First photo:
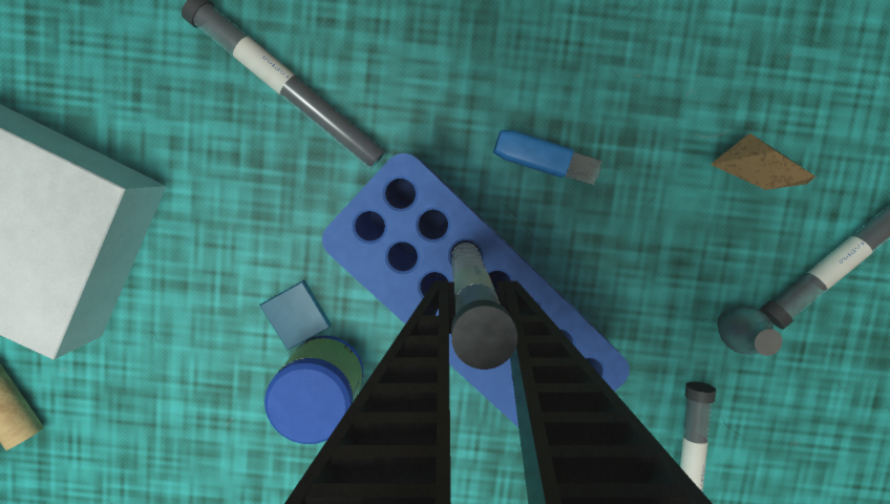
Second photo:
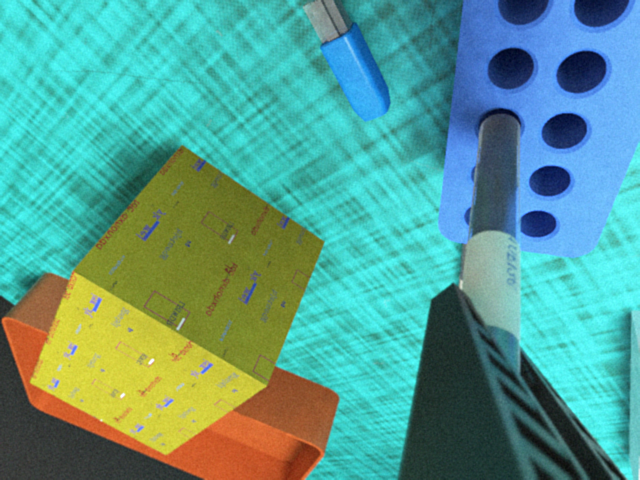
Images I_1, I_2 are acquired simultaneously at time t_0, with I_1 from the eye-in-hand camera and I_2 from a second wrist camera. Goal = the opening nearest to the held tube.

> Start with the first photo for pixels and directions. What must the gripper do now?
It's lined up and straight, so push it straight in.
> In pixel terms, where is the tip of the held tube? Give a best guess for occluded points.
[465, 256]
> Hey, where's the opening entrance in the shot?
[465, 255]
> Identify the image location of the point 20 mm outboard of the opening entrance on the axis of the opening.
[467, 264]
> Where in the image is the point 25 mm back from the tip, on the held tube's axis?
[468, 267]
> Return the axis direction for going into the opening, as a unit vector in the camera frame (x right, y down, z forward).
[0.00, -0.15, 0.99]
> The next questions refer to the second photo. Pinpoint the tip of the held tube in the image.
[499, 129]
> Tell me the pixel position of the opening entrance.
[499, 128]
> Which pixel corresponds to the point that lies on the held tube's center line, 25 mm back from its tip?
[497, 177]
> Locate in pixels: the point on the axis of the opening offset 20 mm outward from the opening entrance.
[497, 165]
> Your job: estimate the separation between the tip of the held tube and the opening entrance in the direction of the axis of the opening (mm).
1.1
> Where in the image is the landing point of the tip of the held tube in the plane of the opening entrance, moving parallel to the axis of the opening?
[499, 127]
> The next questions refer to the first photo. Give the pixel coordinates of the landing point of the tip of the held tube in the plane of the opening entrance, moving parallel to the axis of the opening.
[465, 256]
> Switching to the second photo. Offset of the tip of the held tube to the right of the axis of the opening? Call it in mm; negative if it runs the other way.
0.2
